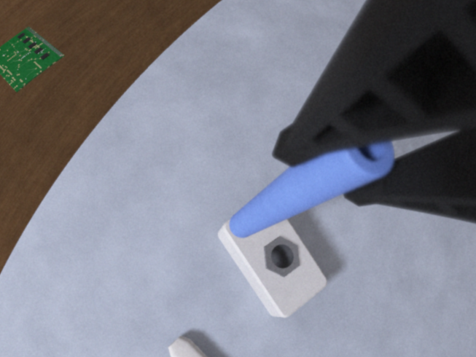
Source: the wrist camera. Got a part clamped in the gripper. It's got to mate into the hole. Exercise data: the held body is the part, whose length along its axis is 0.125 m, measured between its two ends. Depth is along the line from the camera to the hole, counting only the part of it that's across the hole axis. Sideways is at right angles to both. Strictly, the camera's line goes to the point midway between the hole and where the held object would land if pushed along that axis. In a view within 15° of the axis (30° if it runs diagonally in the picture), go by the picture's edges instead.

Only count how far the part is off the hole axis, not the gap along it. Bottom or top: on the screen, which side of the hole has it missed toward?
top

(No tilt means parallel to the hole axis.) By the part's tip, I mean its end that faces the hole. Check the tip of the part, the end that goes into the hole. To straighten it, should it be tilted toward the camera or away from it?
Toward the camera

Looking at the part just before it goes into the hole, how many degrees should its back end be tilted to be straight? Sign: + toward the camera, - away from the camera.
-3.2°

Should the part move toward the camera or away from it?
away

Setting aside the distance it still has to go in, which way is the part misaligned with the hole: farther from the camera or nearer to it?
Nearer

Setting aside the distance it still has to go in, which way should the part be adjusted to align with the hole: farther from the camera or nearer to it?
Farther

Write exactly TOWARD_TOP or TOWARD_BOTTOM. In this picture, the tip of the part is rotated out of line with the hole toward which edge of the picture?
TOWARD_TOP

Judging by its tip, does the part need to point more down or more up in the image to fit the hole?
down

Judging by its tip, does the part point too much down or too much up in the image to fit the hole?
up
